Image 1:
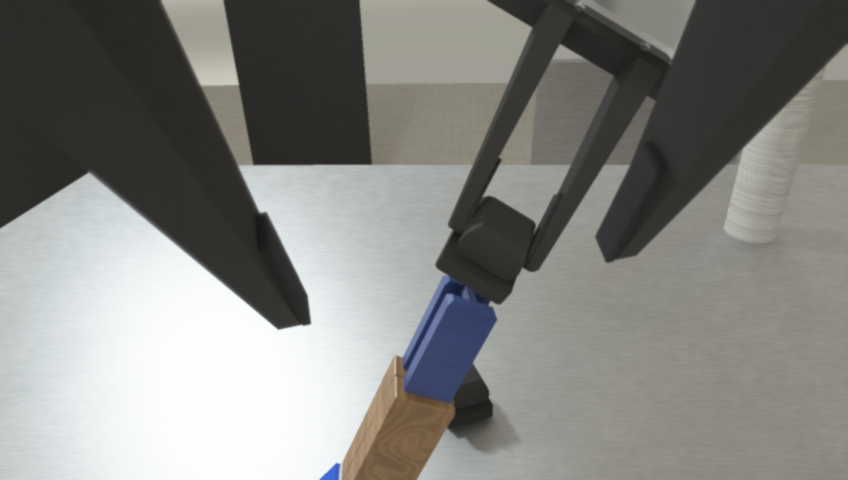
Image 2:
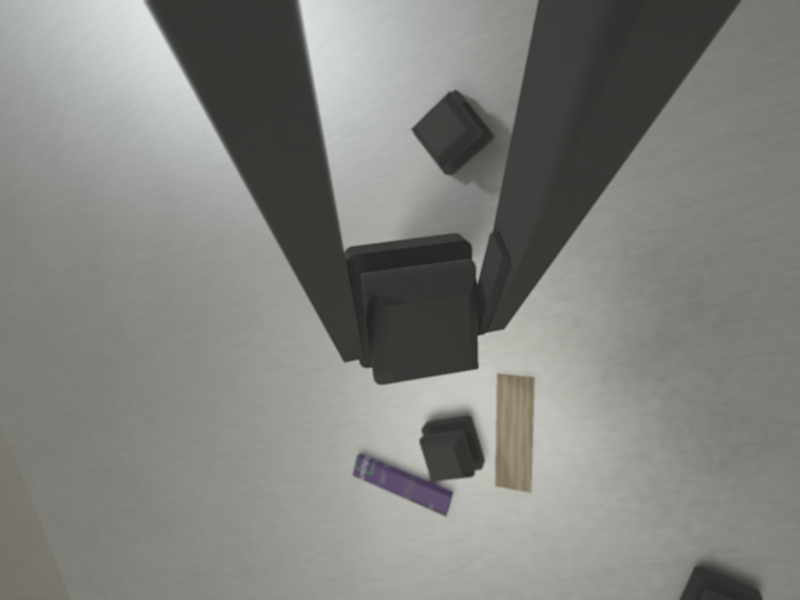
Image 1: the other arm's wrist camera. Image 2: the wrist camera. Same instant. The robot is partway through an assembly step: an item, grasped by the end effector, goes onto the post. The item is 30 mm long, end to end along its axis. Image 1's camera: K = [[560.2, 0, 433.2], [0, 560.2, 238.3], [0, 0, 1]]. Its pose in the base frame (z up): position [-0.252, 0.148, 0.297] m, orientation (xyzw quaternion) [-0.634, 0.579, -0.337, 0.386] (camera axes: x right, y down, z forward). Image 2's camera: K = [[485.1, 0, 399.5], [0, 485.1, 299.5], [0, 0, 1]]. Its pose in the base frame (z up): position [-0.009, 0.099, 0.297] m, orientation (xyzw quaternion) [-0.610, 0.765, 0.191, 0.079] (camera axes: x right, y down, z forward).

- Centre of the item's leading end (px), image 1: (477, 261)
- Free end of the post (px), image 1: (471, 293)
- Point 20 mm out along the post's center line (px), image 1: (489, 259)
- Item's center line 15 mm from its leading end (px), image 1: (492, 242)
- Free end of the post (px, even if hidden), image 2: (419, 295)
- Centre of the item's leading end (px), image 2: (408, 295)
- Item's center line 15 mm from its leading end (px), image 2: (418, 315)
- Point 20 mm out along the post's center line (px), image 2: (423, 297)
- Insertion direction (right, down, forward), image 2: [-0.02, -0.04, 1.00]
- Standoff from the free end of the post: 16 mm
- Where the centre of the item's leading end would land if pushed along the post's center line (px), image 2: (406, 294)
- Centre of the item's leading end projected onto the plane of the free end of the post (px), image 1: (463, 288)

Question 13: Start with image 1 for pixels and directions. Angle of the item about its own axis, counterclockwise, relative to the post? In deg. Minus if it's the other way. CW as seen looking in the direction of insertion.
-17

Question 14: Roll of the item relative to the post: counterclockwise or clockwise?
Clockwise

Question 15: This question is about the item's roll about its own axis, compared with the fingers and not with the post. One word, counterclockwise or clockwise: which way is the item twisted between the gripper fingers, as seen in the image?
clockwise

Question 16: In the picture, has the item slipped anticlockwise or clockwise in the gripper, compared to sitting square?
clockwise

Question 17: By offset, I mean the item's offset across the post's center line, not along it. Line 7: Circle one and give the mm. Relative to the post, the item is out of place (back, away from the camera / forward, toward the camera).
Back, away from the camera, 1 mm

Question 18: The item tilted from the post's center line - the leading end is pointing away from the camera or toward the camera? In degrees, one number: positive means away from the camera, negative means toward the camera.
+20

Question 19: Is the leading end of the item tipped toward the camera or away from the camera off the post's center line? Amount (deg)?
20° away

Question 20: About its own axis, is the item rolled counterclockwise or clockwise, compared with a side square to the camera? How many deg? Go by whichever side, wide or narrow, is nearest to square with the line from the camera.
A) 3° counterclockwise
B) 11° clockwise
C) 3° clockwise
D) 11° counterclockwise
D

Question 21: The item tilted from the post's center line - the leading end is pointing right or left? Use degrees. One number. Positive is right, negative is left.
-8

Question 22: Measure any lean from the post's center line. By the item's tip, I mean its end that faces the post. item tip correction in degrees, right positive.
8

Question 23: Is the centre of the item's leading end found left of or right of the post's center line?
Left

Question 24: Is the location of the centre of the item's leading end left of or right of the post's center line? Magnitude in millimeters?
4 mm left

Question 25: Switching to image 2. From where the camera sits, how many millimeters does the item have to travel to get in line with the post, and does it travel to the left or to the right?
4 mm, to the right

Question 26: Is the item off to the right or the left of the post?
It's off to the left.
